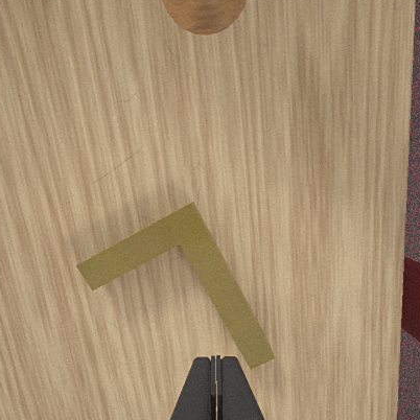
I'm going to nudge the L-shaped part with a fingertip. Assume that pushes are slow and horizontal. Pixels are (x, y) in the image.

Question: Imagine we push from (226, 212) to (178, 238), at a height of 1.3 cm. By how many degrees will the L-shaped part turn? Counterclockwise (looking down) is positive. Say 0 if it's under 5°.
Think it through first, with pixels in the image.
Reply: In the image, it goes mostly left.
The center of mass is at (191, 275).
The push's line passes above the center of mass.
Pushing left, above the center of mass, turns it counterclockwise.
Answer: 19
